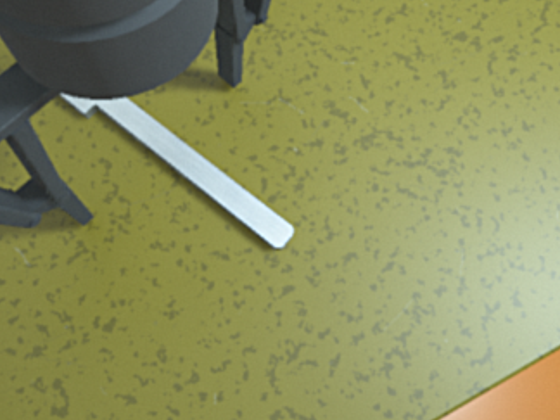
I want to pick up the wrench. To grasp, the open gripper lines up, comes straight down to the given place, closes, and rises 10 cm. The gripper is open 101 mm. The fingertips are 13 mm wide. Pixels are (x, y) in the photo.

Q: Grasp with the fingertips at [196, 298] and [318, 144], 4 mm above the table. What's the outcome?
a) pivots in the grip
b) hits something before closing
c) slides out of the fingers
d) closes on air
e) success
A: e
